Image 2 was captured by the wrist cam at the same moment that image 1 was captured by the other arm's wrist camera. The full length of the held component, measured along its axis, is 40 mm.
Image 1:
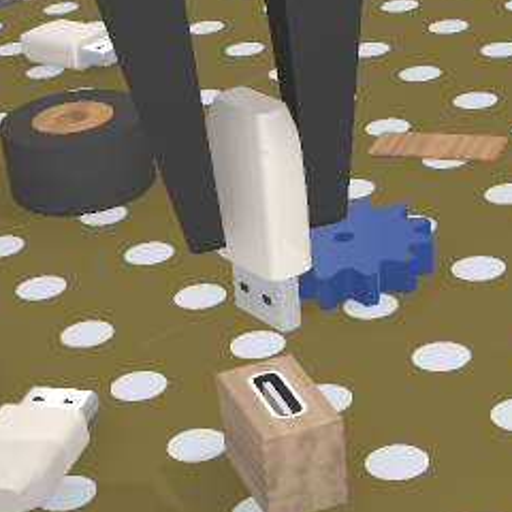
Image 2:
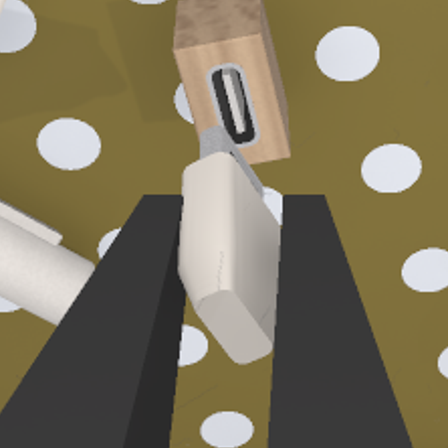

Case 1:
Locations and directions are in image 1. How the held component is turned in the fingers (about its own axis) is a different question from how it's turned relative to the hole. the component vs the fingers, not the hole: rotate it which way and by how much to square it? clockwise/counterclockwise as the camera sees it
clockwise, 26.7°

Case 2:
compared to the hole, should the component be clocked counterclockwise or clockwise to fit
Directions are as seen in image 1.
clockwise

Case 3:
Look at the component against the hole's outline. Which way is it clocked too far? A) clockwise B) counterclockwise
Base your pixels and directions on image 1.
B
